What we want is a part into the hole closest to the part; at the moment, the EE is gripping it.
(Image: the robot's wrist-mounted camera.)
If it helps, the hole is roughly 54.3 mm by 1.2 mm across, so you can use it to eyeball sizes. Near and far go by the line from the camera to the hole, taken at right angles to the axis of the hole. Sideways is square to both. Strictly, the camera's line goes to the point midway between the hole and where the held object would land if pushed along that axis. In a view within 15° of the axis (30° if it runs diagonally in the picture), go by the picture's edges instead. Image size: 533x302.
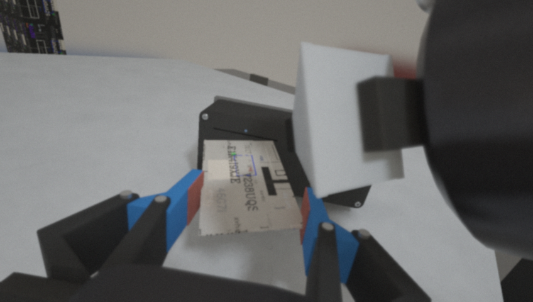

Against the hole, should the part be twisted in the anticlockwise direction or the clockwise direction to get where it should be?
clockwise
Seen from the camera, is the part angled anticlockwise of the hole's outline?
Yes
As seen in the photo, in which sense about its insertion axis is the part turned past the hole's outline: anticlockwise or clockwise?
anticlockwise
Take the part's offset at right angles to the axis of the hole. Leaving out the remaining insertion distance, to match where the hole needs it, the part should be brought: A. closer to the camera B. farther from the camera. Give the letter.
A
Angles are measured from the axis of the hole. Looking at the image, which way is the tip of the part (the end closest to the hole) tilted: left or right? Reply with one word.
left
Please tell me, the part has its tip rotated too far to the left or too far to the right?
Too far to the left.
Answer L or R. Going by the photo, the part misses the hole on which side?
L
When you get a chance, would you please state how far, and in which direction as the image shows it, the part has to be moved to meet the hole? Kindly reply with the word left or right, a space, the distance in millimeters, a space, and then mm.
right 1.5 mm
